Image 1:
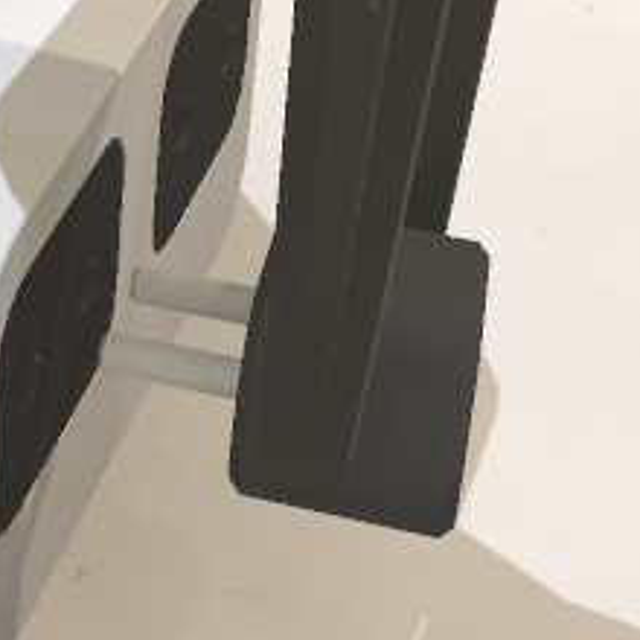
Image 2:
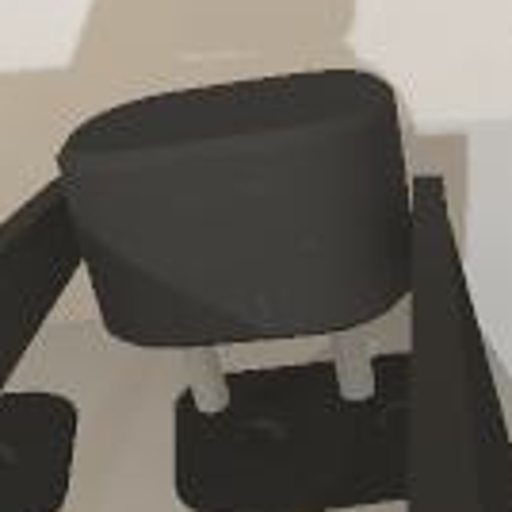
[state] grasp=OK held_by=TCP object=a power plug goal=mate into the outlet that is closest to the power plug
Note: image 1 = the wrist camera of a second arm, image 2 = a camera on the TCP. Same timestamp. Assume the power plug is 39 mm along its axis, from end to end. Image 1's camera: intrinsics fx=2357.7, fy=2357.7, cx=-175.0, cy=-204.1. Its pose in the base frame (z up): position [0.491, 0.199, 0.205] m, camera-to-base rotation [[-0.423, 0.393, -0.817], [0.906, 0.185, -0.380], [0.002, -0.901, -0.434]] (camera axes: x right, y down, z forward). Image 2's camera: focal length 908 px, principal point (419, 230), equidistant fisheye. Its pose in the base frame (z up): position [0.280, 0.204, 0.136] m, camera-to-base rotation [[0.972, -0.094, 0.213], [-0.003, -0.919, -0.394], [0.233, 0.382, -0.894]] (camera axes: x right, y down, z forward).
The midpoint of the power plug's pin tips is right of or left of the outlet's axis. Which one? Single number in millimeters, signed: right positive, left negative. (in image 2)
-5.8

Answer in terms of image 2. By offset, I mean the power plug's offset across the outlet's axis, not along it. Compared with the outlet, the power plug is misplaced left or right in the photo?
Left

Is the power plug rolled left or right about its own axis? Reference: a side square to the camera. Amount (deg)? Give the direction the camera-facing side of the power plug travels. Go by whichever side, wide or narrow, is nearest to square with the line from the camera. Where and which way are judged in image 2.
left, 15 deg

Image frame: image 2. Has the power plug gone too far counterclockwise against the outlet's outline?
No

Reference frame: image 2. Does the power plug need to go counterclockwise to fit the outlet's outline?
Yes

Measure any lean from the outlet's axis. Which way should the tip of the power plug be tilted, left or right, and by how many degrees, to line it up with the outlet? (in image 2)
Left, 7 degrees

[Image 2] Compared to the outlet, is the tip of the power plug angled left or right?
Right.
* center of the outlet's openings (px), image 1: (60, 332)
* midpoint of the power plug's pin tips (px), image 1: (117, 315)
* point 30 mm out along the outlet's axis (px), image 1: (329, 409)
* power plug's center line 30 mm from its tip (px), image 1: (391, 371)
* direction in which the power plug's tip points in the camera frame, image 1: [-0.95, -0.14, 0.28]
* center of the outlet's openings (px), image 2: (332, 425)
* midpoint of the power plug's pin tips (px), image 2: (285, 399)
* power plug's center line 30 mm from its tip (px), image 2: (235, 180)
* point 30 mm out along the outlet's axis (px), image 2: (320, 210)
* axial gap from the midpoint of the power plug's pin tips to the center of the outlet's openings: 4.6 mm
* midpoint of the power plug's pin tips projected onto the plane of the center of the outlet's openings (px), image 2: (288, 429)
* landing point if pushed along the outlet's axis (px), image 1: (78, 304)

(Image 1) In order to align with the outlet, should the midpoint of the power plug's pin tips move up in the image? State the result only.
no
